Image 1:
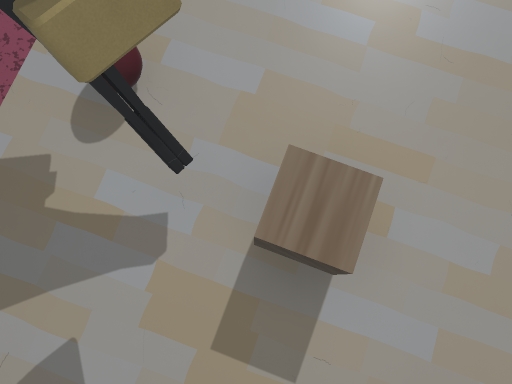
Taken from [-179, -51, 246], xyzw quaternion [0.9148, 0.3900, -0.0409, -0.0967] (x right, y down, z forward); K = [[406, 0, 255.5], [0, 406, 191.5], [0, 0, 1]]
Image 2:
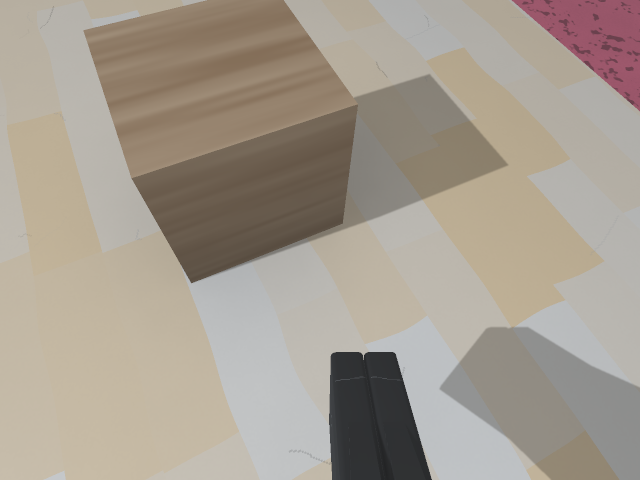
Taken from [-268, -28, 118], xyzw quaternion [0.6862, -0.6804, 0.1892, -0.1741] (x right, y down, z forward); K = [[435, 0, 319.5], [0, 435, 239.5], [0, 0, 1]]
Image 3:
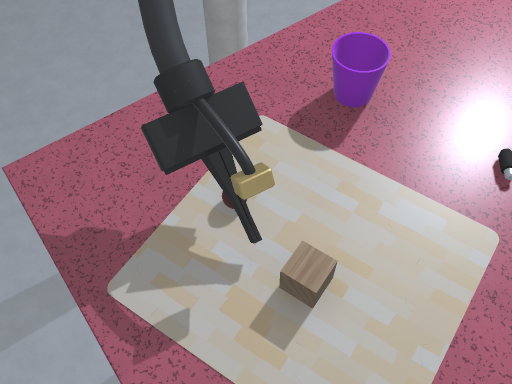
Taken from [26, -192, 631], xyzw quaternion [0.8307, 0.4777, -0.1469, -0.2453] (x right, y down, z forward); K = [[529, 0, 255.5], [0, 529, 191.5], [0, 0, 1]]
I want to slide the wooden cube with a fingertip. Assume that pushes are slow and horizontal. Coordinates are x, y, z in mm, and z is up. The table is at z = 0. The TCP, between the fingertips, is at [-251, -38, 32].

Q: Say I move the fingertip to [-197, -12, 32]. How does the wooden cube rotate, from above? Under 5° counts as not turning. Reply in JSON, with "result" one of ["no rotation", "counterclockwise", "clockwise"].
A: {"result": "no rotation"}
